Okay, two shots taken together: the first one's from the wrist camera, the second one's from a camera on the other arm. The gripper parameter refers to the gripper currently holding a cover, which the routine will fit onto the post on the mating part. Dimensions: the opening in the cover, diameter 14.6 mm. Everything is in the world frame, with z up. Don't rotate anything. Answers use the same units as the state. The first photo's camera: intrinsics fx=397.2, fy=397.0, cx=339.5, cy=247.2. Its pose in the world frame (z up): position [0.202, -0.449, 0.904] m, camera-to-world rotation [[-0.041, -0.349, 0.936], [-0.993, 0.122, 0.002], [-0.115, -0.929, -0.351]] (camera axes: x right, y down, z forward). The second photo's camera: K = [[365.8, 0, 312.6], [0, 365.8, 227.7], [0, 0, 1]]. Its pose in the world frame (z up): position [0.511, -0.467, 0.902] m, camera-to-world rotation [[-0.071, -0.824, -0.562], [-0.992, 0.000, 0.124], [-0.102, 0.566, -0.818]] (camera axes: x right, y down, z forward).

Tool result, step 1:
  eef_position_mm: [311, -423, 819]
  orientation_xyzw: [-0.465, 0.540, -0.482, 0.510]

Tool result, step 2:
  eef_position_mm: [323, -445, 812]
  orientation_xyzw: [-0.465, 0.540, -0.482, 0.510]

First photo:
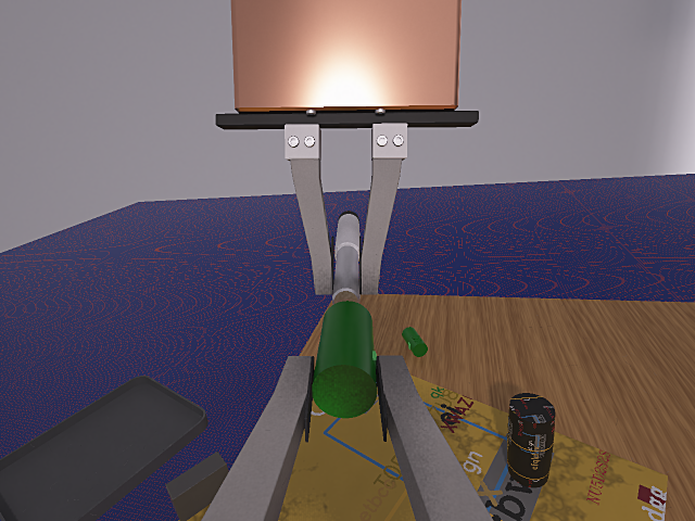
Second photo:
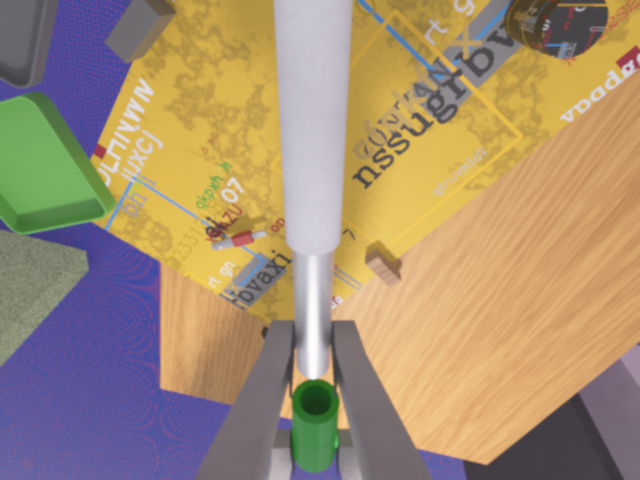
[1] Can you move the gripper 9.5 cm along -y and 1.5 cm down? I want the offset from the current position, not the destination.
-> [0, -95, -15]
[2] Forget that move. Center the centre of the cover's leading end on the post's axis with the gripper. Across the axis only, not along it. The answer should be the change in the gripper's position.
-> [0, 1, -1]
